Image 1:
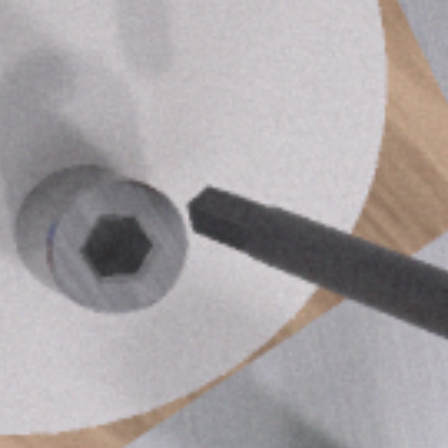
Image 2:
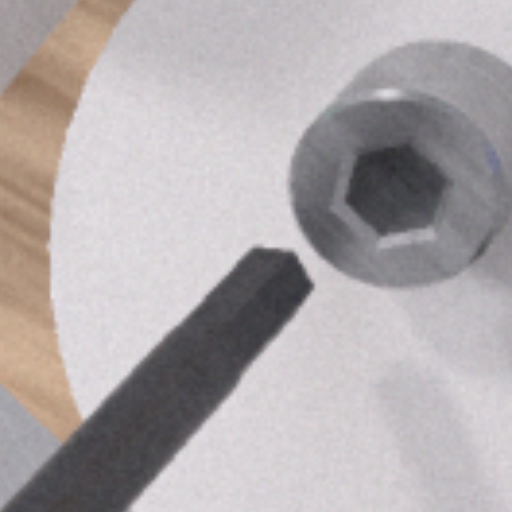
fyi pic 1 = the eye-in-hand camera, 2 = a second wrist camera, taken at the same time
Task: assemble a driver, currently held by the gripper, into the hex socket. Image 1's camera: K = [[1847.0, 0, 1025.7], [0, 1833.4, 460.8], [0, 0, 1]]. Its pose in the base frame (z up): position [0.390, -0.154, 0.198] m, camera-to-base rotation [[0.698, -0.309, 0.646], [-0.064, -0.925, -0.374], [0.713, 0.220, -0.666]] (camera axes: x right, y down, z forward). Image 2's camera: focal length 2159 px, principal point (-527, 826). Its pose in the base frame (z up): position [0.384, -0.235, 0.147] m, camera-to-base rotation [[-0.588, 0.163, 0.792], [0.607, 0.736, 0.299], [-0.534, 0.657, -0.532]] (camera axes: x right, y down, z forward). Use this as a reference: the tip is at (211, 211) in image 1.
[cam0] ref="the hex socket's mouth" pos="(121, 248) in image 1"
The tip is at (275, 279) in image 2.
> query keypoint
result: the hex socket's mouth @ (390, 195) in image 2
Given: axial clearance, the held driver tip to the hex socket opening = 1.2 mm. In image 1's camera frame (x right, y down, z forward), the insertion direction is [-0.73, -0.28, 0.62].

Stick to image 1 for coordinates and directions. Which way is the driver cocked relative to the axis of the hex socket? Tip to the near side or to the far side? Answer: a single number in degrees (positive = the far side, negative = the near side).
-1.8

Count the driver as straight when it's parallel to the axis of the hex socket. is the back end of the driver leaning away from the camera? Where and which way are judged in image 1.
yes

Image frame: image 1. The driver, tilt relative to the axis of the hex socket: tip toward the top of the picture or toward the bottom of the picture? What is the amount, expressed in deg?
Down, 1.0 degrees
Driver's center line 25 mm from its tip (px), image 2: (75, 497)
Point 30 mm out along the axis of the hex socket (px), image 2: (167, 463)
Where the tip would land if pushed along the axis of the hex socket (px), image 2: (283, 270)

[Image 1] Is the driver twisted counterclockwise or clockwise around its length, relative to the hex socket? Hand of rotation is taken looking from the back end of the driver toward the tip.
Clockwise
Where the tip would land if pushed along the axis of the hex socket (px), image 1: (205, 209)

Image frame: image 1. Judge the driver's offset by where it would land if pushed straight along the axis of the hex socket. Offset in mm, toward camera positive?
-5.1 mm

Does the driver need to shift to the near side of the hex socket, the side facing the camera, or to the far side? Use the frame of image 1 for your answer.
near
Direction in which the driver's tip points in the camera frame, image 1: [-0.76, -0.28, 0.59]
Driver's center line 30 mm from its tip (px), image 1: (397, 285)
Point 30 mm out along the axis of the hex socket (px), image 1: (288, 329)

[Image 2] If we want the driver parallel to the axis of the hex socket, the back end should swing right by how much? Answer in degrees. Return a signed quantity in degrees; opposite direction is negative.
1.2
